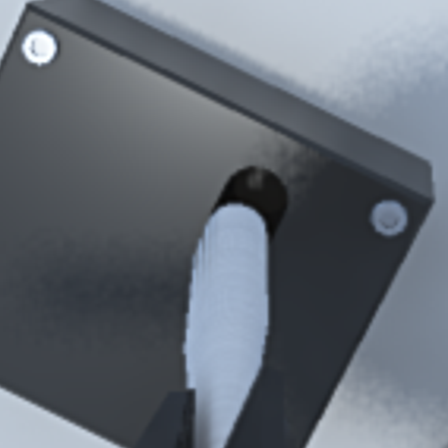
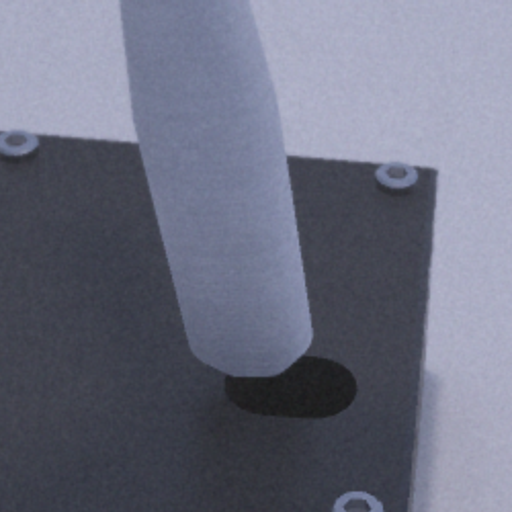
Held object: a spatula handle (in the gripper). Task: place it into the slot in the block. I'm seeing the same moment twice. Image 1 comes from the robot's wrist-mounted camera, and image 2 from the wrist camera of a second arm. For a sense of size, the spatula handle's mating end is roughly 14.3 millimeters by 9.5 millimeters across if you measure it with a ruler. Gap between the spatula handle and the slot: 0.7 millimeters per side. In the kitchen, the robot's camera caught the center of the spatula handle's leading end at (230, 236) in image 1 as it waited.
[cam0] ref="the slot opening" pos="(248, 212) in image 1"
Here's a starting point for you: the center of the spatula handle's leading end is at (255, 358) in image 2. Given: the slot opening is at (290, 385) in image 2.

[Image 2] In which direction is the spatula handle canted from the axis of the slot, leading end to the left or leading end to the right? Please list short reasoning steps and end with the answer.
Leading end at (255, 358)
30 mm back along its center line: (216, 166)
If it were straight, that would be at (246, 138)
The difference has a component of 30.0 px to the left
At about 9.87 px/mm, that's 30.0 / 9.87 = 3.0 mm
Its back end leans asin(3.0 / 30) = 6° that way, so its leading end points to the right
=> Right
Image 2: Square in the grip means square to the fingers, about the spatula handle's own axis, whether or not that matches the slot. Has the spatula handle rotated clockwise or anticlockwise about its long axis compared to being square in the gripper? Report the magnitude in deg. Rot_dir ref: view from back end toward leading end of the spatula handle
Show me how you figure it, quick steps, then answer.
Across its leading end, its midline runs from (218, 358) to (291, 357)
Square in the fingers, that would run from (220, 369) to (289, 346)
So it's rolled about 23° clockwise
=> 23° clockwise
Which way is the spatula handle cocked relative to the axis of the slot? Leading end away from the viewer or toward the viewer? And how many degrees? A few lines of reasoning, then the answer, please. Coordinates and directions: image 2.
If it were straight, the spatula handle would be seen about 49° from end-on
It's seen about 41° from end-on
Its back end leans 49 - 41 = 8° toward the viewer, so its leading end points away from the viewer
=> 8° away
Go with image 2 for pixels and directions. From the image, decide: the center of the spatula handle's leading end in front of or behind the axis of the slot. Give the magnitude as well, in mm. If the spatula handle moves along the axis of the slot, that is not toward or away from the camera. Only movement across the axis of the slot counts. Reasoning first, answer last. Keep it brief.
Image 2: leading end at (255, 358), slot at (290, 385)
Image 1: leading end at (230, 236), slot at (248, 212)
Let g be the gap along the axis, d the offset away from image 2's camera, and s the offset to the right in image 2
s ≈ -4.1 mm
In image 2 it looks 3.2 mm out along the axis: 0.74 g + 0.67 d + 0.01 s = 3.2
In image 1 it looks -0.7 mm across the axis (right is positive): -0.99 d - 0.16 s = -0.7
Solving: g = 3.1 mm, d = 1.4 mm
=> 1.4 mm behind
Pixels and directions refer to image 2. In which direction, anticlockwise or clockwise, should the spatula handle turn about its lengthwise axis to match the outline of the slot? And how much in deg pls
3° clockwise
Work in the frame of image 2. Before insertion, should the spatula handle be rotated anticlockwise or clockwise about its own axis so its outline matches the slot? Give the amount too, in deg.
3° clockwise
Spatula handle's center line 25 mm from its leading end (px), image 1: (227, 298)
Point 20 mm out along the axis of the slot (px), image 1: (233, 240)
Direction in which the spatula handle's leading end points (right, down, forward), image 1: [0.00, -0.30, 0.95]
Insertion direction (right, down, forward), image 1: [0.10, -0.16, 0.98]
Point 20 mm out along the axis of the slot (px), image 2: (288, 249)
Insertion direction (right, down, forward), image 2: [-0.07, 0.65, 0.76]
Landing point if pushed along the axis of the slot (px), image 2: (256, 378)
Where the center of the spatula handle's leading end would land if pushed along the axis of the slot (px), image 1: (232, 232)
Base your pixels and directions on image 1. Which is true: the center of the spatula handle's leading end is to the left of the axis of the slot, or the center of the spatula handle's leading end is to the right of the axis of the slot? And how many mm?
2.6 mm left
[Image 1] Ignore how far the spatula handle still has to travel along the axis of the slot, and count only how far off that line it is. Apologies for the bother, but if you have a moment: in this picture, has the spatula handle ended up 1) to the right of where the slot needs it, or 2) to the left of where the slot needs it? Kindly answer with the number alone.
2
